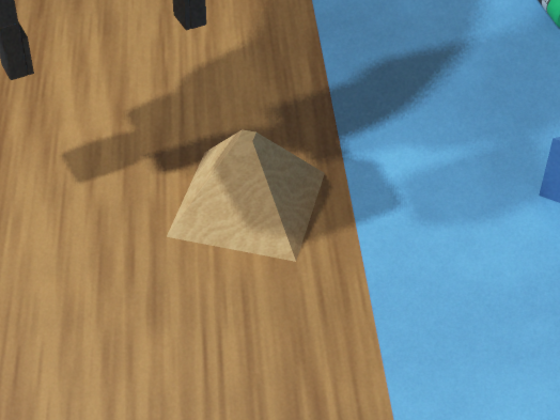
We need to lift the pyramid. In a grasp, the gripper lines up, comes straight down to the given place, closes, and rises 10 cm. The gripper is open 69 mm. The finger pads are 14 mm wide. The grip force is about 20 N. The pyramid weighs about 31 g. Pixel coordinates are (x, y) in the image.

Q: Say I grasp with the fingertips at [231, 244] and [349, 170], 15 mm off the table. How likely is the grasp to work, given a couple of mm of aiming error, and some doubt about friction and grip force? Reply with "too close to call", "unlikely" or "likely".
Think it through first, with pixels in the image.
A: Way in: clear.
The fingers overlap it by 9 mm from their tips.
They meet a corner or a slope.
That's too steep for friction to hold.
Answer: unlikely
